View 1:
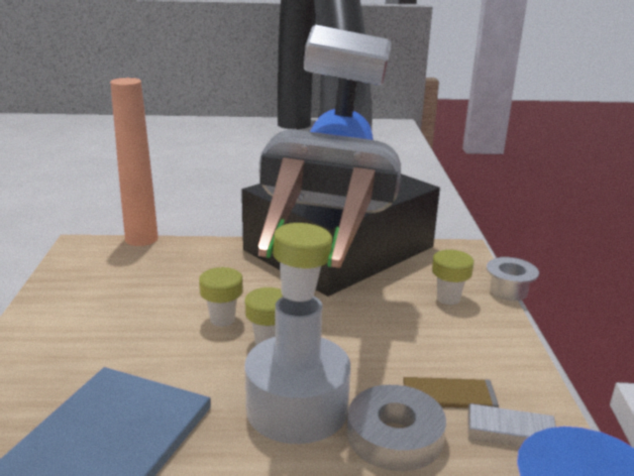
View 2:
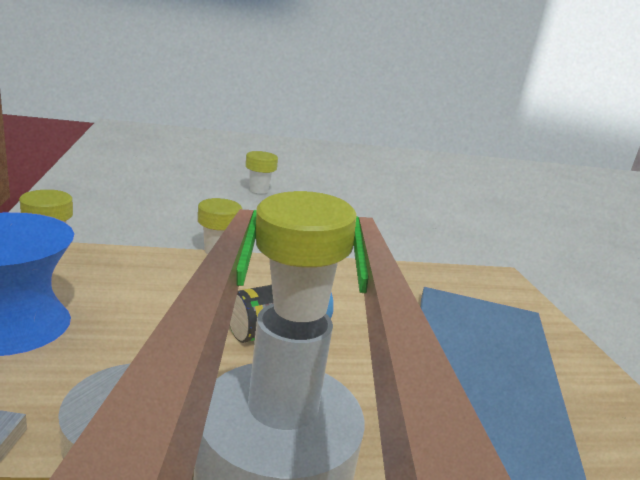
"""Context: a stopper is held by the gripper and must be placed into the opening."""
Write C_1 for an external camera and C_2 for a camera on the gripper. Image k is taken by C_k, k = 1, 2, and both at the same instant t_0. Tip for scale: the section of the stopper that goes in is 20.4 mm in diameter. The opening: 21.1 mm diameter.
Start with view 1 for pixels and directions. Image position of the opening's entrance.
(298, 305)

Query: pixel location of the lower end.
(297, 293)

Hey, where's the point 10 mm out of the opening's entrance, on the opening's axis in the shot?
(299, 288)

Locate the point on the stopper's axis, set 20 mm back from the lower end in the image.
(301, 258)

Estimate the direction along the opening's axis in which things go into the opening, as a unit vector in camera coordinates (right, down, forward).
[-0.03, 0.89, 0.45]

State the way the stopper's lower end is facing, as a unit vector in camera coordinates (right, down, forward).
[-0.10, 0.90, 0.42]

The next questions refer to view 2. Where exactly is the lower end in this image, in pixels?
(300, 307)

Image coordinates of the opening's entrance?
(295, 321)

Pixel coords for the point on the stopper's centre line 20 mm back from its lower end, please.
(304, 249)

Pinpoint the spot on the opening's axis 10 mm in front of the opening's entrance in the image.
(299, 293)

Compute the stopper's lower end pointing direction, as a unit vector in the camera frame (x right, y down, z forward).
[-0.07, 0.90, 0.42]

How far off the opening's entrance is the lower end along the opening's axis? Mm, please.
6 mm

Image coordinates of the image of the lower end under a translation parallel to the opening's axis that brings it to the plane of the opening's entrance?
(298, 324)

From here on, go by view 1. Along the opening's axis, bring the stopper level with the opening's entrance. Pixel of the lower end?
(297, 303)

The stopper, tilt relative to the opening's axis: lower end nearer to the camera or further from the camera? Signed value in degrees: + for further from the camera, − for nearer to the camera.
-1

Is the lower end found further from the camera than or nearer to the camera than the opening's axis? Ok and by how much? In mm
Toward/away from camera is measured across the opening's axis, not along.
Further, 2 mm

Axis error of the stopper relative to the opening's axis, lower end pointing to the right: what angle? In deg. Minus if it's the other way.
-4

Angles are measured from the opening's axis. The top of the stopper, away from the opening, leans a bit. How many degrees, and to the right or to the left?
4° to the right

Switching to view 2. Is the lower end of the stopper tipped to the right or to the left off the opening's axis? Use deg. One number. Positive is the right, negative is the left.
4

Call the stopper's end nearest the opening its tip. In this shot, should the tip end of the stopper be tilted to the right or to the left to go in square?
It should be tilted to the left.

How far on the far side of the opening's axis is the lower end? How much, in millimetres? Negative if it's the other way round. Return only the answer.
-2

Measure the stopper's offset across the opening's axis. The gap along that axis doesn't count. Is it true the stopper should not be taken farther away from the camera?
No
